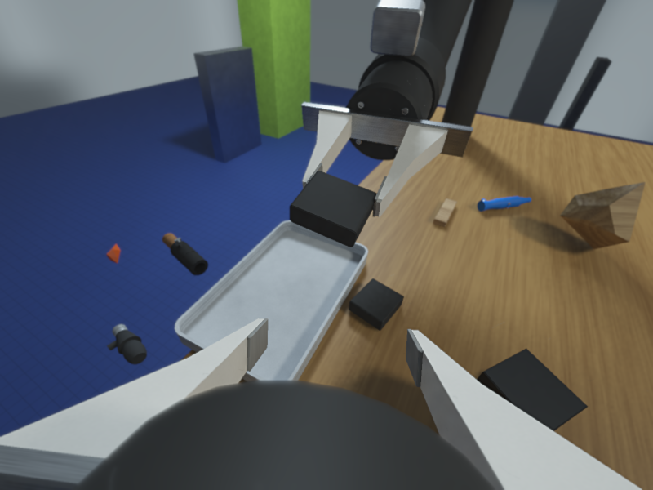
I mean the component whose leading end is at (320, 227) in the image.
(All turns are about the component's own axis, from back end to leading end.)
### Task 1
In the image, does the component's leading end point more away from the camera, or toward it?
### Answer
toward

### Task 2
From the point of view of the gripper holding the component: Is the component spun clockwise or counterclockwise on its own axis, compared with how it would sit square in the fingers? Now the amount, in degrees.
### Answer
8° counterclockwise
